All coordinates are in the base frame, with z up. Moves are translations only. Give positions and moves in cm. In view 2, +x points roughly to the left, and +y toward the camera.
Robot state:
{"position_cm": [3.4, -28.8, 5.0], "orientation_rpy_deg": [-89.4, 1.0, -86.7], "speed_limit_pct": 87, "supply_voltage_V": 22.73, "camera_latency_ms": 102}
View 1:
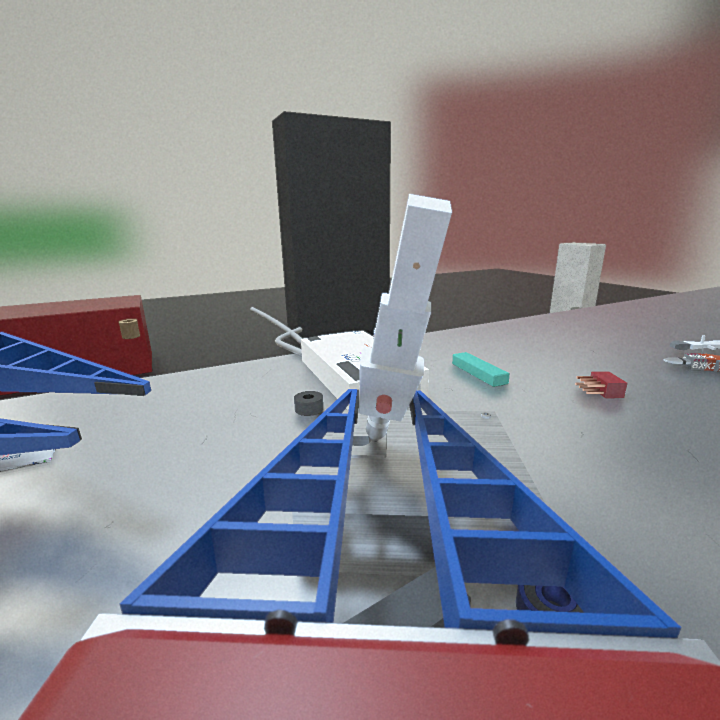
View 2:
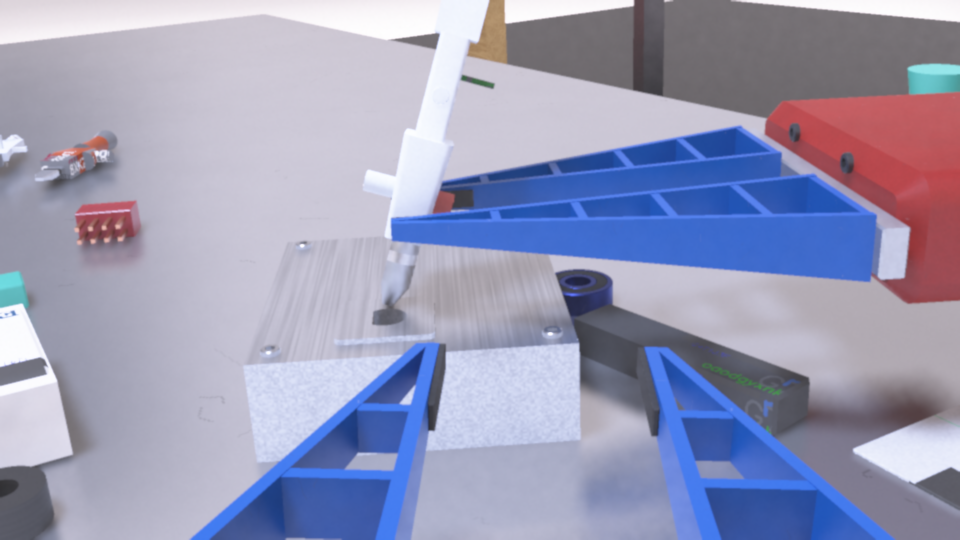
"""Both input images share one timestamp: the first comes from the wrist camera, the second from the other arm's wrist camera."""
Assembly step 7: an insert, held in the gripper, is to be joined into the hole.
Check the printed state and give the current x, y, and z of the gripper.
[3.4, -28.8, 5.0]
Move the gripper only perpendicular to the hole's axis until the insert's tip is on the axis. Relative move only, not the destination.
[0.0, 0.7, 0.0]
